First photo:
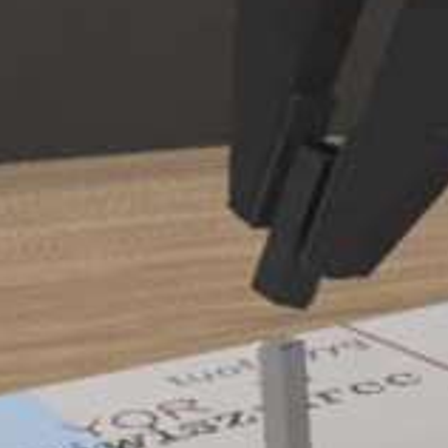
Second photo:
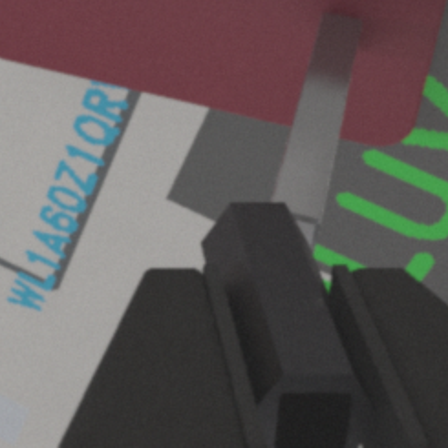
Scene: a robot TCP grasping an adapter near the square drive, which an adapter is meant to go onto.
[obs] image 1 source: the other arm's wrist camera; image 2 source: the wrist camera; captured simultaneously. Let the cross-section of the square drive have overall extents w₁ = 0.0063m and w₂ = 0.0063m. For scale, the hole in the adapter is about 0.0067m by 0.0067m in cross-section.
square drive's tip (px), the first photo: (281, 340)
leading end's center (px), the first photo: (282, 294)
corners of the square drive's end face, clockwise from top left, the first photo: (260, 341), (282, 334), (302, 339), (280, 346)
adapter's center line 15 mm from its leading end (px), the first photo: (308, 220)
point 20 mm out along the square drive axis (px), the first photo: (274, 231)
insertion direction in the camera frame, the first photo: [0.03, 0.96, 0.26]
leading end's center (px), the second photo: (253, 241)
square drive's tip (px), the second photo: (290, 234)
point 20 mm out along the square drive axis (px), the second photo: (261, 358)
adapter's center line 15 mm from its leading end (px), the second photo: (281, 325)
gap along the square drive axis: 7 mm
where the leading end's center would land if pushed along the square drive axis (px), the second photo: (264, 202)
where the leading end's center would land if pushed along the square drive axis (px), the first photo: (284, 332)
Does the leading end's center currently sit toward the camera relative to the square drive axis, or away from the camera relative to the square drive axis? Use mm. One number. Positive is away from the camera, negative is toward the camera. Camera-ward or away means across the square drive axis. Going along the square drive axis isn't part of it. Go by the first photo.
6
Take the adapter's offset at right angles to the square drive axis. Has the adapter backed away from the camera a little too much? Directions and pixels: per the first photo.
Yes
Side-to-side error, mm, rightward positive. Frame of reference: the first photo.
1 mm
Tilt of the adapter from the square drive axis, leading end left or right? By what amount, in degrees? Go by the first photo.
left, 22 deg
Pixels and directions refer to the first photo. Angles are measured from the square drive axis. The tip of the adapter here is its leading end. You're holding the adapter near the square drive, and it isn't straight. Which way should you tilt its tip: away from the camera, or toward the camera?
toward
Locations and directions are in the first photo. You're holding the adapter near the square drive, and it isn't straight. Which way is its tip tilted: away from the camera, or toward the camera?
away
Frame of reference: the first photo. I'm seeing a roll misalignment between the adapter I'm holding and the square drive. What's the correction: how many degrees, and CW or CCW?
3° CW
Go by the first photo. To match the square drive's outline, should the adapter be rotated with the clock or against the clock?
with
